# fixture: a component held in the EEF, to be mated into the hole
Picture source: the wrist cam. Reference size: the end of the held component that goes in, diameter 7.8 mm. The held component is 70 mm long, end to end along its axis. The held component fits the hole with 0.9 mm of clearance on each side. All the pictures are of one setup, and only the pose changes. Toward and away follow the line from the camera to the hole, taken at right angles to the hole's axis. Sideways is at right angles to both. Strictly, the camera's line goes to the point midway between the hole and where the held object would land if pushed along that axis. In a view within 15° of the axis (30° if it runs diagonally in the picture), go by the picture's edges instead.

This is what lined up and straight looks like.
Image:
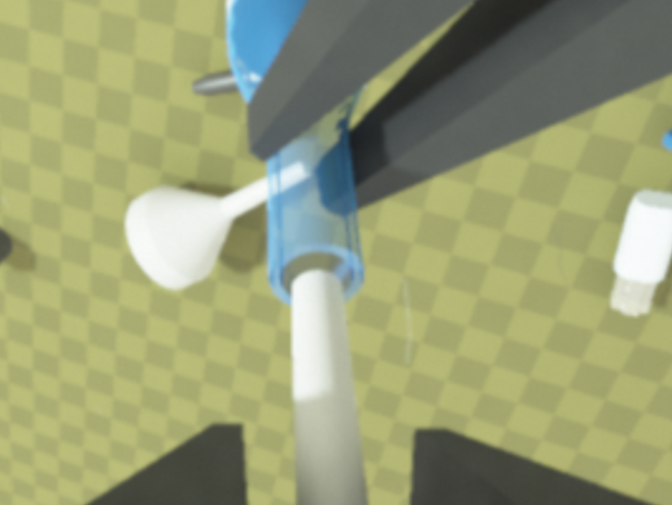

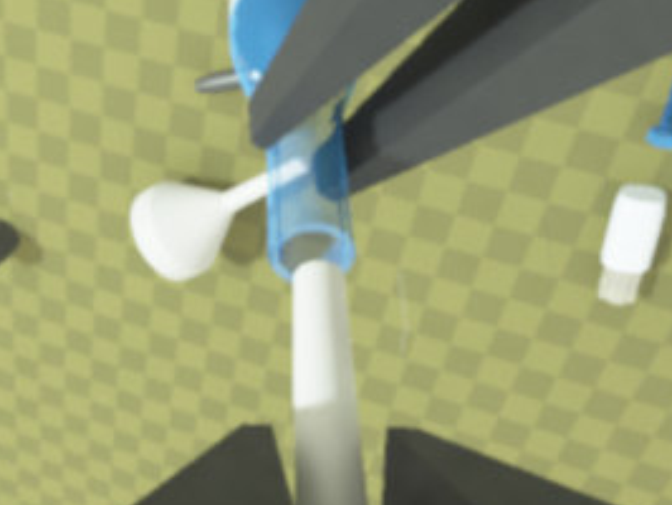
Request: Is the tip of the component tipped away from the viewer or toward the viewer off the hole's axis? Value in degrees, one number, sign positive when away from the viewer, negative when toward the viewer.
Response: -5

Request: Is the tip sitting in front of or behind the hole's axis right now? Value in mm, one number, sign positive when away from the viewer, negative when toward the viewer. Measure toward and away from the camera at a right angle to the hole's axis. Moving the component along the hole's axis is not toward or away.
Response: -8

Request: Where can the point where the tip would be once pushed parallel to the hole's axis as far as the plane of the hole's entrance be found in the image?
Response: [314, 210]

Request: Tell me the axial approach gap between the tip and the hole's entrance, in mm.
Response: 13 mm

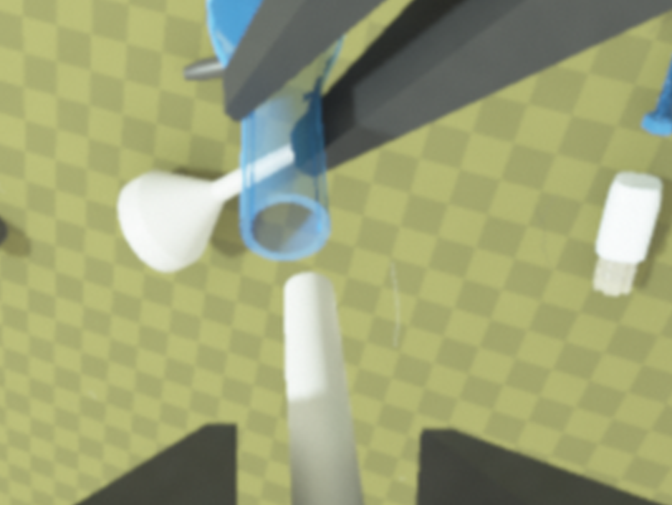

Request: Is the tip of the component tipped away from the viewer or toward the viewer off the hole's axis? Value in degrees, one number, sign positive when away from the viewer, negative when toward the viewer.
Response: 1

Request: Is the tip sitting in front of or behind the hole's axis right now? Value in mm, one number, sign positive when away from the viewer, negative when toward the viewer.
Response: 1

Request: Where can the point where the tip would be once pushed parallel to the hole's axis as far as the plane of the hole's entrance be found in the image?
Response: [305, 233]

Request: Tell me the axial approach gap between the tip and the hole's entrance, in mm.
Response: 11 mm

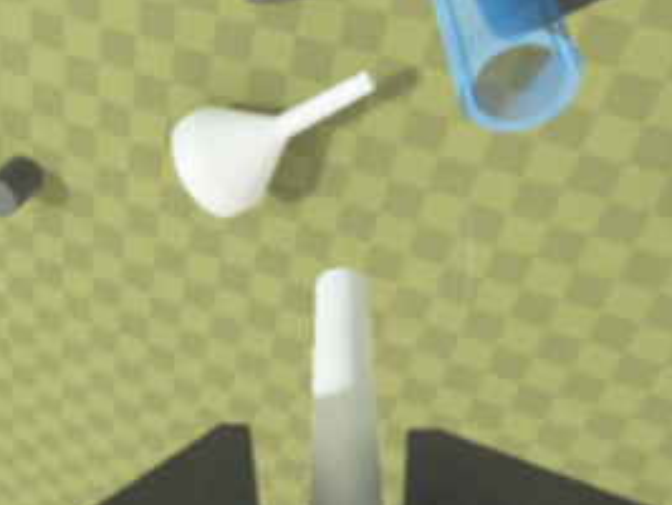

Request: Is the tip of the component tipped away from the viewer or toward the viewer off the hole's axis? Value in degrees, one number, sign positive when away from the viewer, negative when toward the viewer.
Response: 1

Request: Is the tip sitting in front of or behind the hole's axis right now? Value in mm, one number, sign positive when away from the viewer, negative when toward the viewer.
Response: 23

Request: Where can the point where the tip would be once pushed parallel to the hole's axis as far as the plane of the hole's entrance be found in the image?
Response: [341, 272]

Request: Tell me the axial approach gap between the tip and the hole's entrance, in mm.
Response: 2 mm

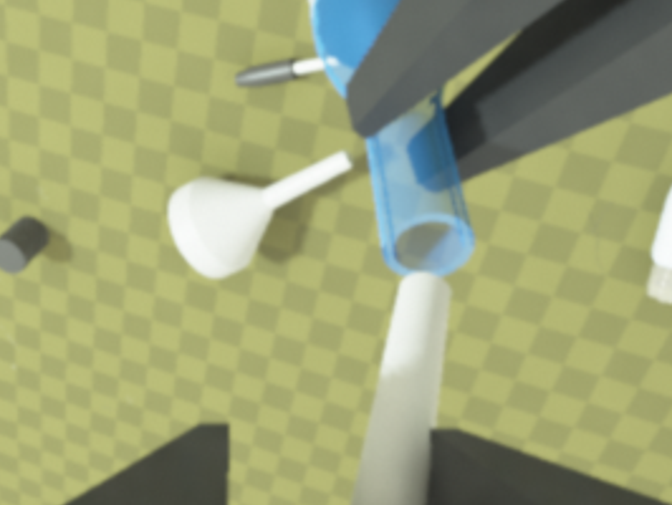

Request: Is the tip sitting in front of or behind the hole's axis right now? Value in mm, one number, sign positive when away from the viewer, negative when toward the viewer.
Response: -3

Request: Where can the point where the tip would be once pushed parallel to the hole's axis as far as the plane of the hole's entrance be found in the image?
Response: [415, 236]

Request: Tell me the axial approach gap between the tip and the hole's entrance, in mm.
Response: 10 mm

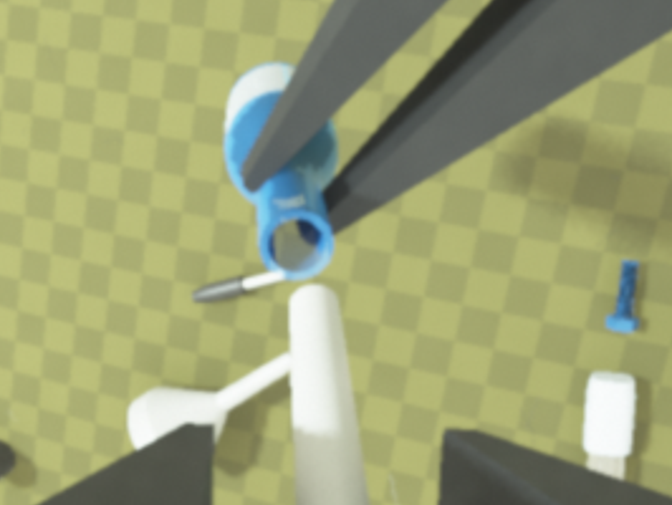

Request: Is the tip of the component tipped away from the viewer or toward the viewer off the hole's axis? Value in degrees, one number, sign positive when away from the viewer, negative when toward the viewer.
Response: -15

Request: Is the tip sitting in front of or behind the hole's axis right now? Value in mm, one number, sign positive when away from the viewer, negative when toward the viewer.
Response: -4

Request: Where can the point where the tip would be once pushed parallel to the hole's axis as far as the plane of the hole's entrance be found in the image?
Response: [300, 223]

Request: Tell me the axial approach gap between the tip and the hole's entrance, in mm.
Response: 31 mm

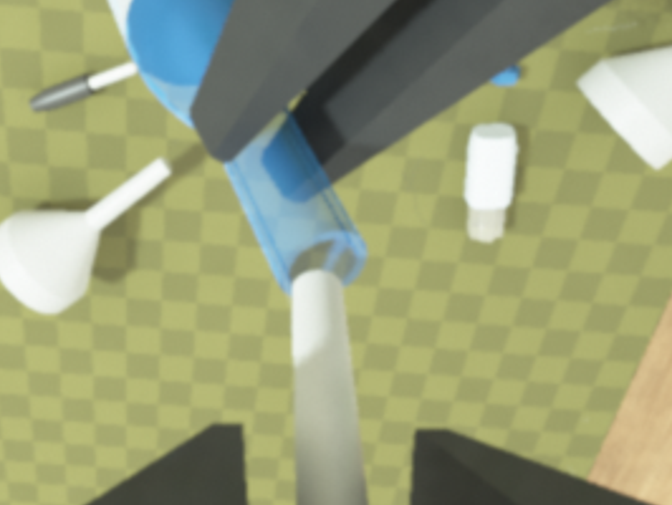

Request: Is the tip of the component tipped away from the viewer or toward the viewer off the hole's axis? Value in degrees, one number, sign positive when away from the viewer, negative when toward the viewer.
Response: 7

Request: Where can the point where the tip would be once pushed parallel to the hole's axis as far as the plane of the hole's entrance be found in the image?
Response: [309, 272]

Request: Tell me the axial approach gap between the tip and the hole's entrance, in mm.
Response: 3 mm
